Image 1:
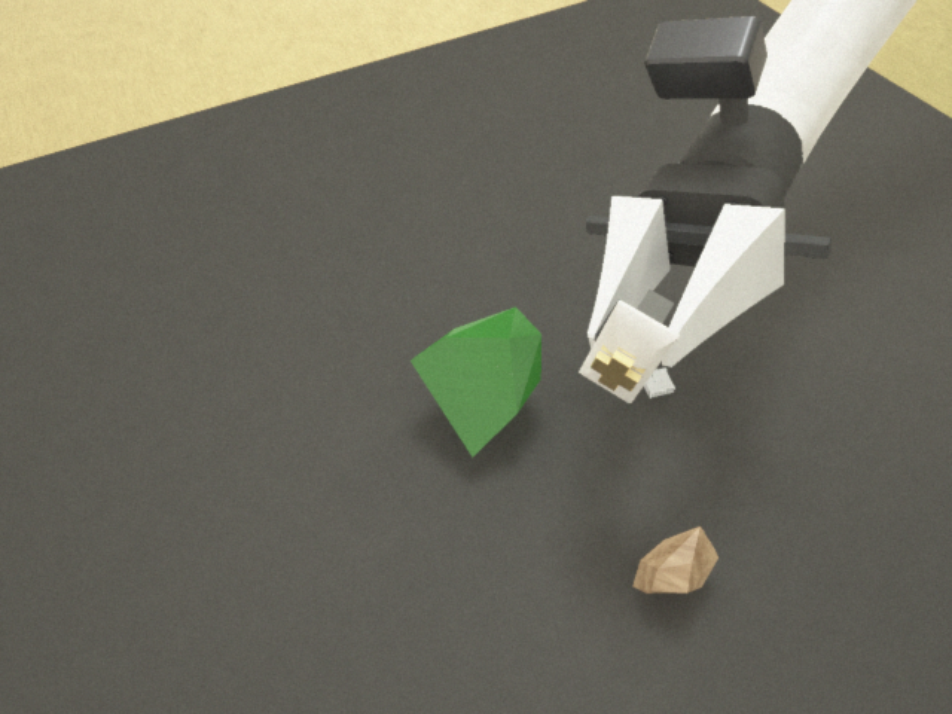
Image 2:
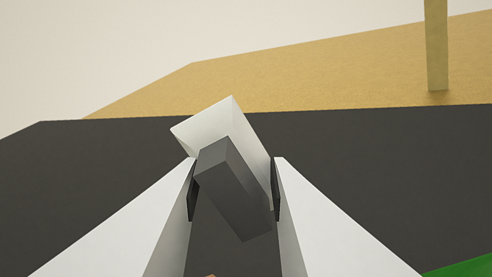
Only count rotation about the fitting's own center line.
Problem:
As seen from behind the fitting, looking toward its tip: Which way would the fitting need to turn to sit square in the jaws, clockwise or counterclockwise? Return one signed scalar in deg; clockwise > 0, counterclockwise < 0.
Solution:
29.5
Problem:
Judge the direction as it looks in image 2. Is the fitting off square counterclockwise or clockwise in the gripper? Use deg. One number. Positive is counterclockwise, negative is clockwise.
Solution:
29.5
